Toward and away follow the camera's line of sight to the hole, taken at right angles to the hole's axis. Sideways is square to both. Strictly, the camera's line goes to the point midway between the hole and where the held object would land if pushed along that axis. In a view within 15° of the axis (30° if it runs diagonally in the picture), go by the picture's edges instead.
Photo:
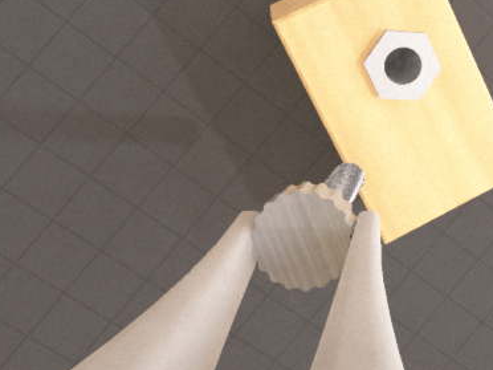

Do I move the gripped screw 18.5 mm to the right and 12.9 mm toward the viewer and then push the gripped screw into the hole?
Not yet. Tilt the gripped screw's rear end 12° to the right and 12° away from the viewer, pivoting on its tip. Then make that move, and guide it straight in.
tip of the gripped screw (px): [349, 177]
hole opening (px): [403, 66]
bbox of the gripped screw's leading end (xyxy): [333, 161, 365, 192]
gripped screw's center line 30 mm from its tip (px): [314, 224]
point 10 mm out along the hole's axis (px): [412, 76]

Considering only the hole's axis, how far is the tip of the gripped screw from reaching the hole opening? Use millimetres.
Can't tell exactly from nearly end-on: about 0 to 6 mm. A side view would help.
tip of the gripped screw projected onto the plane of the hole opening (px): [347, 171]
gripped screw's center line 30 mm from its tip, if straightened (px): [370, 238]
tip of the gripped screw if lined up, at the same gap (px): [406, 69]
